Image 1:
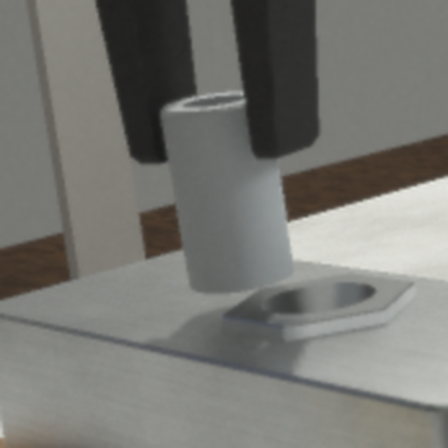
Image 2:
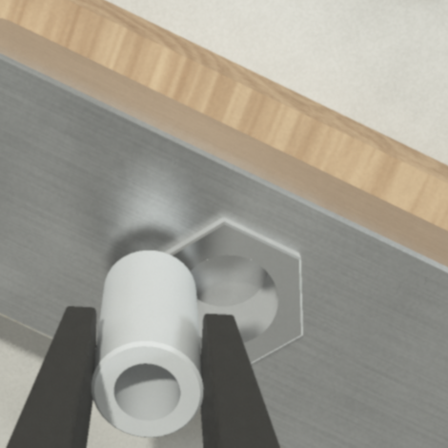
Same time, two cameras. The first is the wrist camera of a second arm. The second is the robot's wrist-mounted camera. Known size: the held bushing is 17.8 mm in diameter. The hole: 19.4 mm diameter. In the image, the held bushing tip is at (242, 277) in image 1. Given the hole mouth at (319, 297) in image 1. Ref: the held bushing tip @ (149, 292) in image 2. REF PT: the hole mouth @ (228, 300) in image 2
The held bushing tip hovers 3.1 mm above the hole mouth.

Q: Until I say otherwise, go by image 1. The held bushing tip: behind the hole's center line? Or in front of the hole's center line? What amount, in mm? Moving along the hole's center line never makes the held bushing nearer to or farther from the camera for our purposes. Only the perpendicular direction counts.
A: 9.7 mm behind
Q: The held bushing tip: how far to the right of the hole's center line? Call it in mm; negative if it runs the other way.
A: -12.2
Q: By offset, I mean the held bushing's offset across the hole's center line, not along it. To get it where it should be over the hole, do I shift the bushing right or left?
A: right
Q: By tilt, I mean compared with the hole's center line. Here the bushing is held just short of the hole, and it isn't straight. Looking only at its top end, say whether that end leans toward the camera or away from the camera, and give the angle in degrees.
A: Toward the camera, 2°
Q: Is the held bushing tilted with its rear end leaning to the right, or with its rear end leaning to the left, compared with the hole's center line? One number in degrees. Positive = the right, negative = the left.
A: -1
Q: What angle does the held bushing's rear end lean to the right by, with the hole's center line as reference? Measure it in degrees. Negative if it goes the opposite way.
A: -1
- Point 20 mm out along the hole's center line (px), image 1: (303, 181)
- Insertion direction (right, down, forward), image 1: [0.09, 0.98, 0.18]
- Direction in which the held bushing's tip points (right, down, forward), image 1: [0.10, 0.97, 0.22]
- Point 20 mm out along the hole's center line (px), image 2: (236, 355)
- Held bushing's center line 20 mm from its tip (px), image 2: (148, 351)
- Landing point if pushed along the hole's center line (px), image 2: (150, 284)
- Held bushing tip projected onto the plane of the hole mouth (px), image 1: (244, 295)
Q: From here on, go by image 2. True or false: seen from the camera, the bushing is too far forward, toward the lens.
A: True
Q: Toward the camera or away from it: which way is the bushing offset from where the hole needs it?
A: Toward
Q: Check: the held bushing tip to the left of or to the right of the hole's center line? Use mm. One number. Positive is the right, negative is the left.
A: -15.1
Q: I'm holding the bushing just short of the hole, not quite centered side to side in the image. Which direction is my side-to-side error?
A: Leftward.
